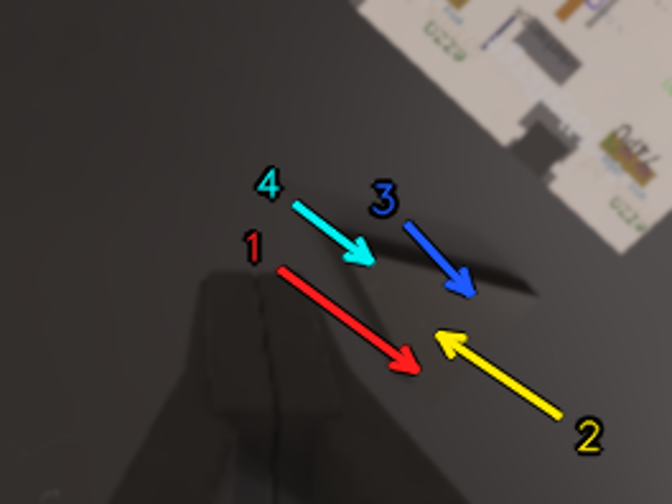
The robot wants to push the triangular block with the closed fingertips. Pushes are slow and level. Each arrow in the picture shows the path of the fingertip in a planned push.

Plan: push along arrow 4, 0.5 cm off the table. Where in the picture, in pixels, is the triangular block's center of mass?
(432, 310)

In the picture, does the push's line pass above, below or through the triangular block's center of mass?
Through it

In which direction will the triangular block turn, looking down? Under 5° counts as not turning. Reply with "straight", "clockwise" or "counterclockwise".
straight
